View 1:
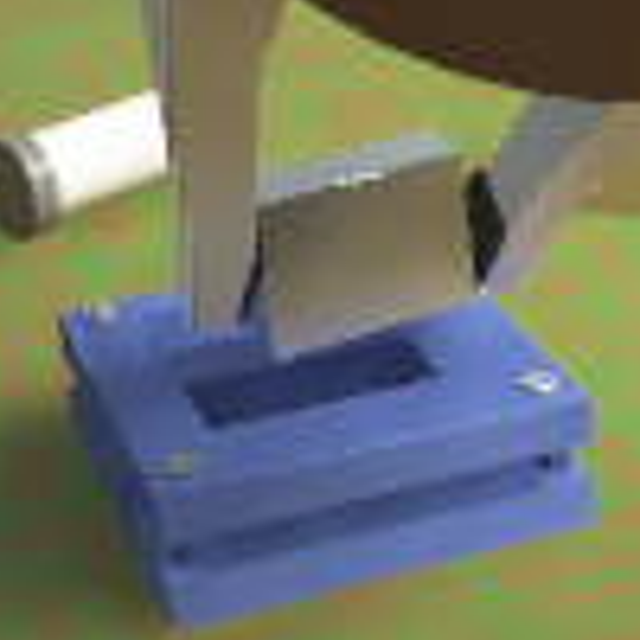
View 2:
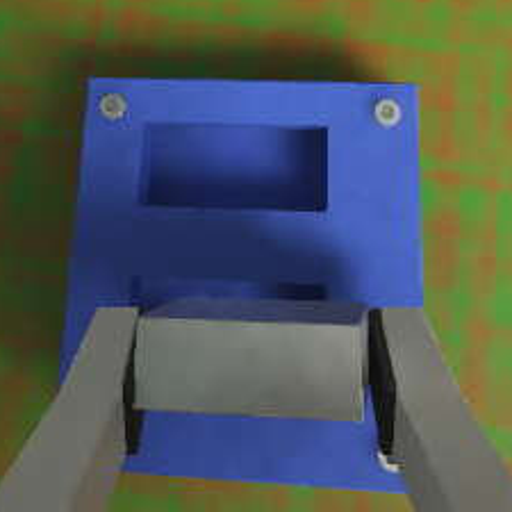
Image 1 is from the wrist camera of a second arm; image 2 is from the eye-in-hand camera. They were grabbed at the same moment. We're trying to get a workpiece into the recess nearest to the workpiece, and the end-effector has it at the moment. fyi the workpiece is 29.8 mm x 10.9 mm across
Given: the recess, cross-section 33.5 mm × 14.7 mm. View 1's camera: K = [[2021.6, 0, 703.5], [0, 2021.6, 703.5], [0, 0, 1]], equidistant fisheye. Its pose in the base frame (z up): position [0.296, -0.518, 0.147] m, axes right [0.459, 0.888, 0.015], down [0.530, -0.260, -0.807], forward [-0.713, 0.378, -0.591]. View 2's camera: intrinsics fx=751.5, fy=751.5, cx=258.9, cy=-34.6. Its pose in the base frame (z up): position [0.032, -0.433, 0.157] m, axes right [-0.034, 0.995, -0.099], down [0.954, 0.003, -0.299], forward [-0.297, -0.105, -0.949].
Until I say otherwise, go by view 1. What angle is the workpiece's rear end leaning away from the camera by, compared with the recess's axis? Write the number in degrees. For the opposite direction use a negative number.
-1
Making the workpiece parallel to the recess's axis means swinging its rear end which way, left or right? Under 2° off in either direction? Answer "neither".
Right
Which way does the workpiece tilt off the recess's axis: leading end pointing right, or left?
Right
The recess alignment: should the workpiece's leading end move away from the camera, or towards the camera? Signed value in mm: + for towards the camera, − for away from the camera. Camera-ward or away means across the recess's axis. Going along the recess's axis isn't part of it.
2.6
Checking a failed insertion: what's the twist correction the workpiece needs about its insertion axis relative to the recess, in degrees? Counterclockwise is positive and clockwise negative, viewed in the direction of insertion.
-2°
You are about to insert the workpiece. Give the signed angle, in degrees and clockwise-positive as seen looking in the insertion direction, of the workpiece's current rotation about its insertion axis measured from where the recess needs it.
-2°
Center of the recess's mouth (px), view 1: (310, 380)
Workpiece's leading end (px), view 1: (363, 316)
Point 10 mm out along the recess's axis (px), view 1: (305, 315)
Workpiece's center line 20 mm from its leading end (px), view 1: (344, 185)
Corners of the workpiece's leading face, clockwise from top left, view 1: (250, 332), (447, 273), (477, 301), (275, 362)
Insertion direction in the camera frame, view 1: [-0.02, 0.81, 0.59]
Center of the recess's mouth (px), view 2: (225, 327)
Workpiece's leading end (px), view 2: (272, 337)
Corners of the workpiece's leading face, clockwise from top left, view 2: (181, 296), (366, 302), (369, 380), (179, 371)
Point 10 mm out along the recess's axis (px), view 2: (216, 338)
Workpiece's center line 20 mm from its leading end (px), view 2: (248, 363)
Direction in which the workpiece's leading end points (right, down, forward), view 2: [0.17, 0.29, 0.94]
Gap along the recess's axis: 7.9 mm
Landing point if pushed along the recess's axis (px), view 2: (276, 329)
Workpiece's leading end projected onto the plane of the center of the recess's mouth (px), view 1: (367, 367)
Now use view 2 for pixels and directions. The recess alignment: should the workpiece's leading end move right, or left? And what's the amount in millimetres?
Left, 8.5 mm
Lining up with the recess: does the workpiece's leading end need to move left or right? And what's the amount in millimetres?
Left, 8.5 mm
